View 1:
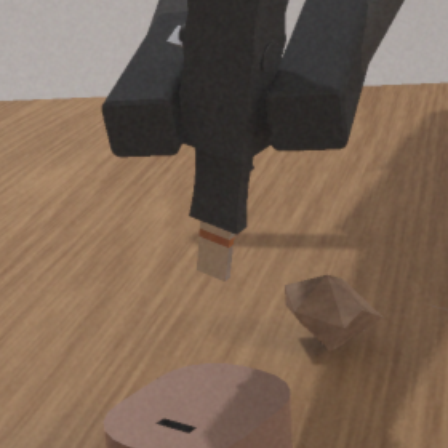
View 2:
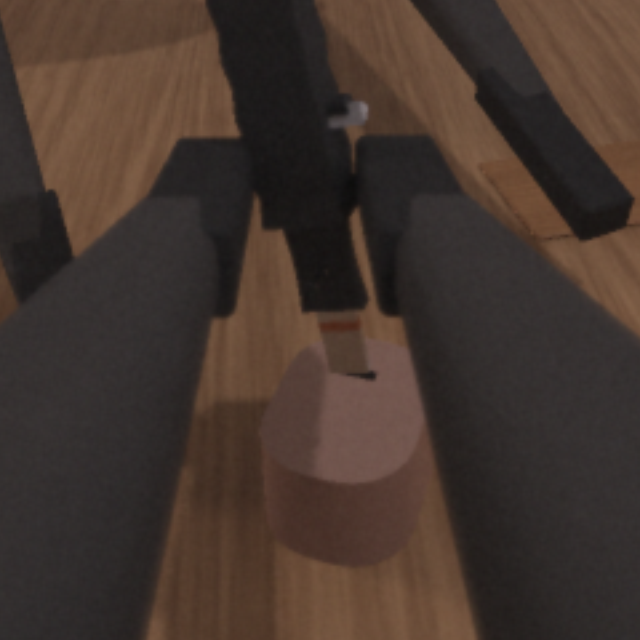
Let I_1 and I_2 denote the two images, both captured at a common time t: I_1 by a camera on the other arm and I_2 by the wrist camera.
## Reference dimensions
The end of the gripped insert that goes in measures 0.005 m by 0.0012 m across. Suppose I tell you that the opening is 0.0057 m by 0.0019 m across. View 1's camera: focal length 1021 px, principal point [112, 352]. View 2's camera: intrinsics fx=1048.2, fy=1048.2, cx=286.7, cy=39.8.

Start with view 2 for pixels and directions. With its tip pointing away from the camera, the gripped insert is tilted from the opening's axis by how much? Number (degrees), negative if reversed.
-10

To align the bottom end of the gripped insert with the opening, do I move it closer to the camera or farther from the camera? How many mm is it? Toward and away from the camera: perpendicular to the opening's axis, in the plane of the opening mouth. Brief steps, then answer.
View 2: tip at [351, 371], opening at [356, 372]
View 1: tip at [213, 274], opening at [176, 425]
Let g be the gap along the axis, d the offset away from view 2's camera, and s the offset to the right in view 2
s ≈ -0.8 mm
In view 2 it looks 0.2 mm out along the axis: 0.76 g + 0.65 d = 0.2
In view 1 it looks 21.5 mm out along the axis: 0.88 g - 0.44 d + 0.17 s = 21.5
Solving: g = 15.6 mm, d = -17.9 mm
Answer: farther, 17.9 mm

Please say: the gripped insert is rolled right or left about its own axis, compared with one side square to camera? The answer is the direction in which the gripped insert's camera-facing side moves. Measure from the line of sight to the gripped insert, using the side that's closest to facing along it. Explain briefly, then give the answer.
Across its tip, its midline runs from [332, 371] to [370, 370]
Square to the camera, that would run from [331, 375] to [370, 366]
So it's rolled about 24° left
Answer: left

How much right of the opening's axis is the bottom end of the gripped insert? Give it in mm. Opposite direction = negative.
-0.8

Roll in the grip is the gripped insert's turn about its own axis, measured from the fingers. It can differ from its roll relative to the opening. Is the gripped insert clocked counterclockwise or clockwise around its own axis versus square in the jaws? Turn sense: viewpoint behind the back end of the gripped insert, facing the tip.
clockwise
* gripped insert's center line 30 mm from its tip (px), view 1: [230, 77]
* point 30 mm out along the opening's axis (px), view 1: [158, 216]
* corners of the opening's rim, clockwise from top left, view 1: [155, 423], [163, 417], [197, 427], [189, 433]
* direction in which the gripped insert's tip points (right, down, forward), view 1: [-0.01, 0.79, 0.61]
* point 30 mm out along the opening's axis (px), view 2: [353, 193]
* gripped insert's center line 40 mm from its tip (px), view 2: [277, 62]
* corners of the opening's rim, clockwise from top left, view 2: [339, 364], [377, 372], [374, 381], [335, 373]
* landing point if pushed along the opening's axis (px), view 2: [353, 467]
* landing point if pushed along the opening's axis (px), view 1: [219, 370]

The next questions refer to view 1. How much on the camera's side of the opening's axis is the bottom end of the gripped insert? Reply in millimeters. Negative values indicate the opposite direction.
-16.6

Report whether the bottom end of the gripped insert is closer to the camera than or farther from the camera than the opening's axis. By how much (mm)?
farther, 16.6 mm
